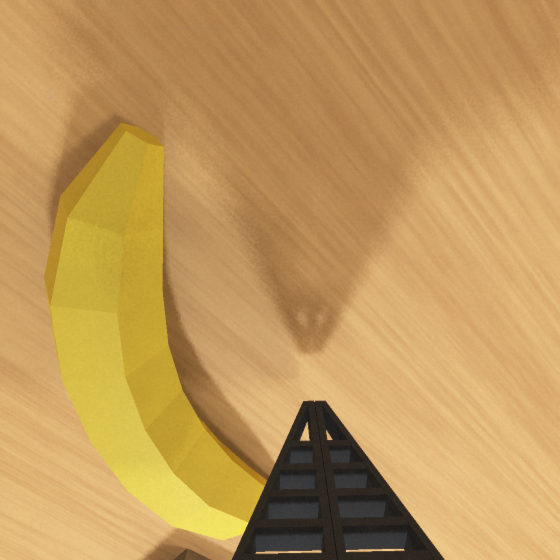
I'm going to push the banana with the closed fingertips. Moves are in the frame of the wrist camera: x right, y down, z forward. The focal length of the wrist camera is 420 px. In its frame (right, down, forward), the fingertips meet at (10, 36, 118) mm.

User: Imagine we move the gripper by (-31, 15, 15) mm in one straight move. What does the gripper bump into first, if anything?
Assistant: The banana
